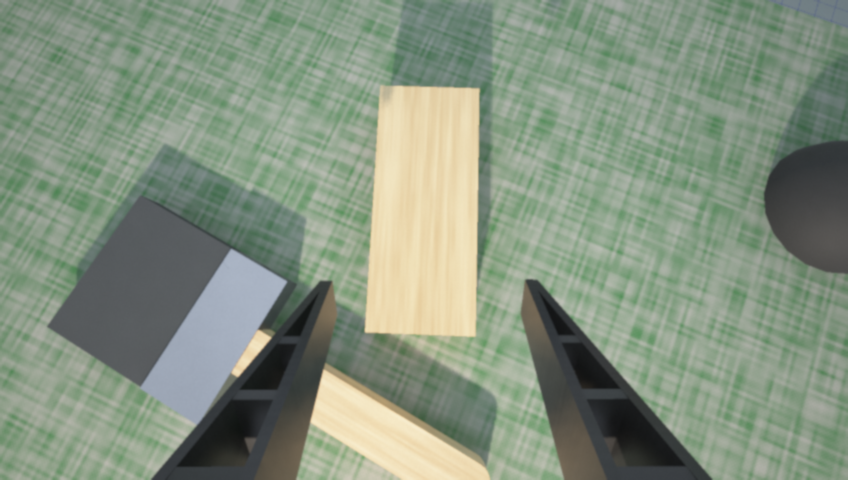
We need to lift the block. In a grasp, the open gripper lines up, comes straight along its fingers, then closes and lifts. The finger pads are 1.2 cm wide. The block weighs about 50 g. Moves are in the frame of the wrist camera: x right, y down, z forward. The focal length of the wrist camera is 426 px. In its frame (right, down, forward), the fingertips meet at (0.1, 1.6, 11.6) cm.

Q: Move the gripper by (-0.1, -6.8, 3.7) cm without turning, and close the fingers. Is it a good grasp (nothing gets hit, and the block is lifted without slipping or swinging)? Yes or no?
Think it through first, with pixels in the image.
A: Open fingertips: (354, 94) and (496, 93)
Their height above the table: 3.5 cm
Way in: clear.
Between the pads: nothing. They close 1.1 cm short of it.
Answer: No

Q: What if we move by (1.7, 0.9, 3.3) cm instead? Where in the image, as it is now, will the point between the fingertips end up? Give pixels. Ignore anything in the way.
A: (477, 309)
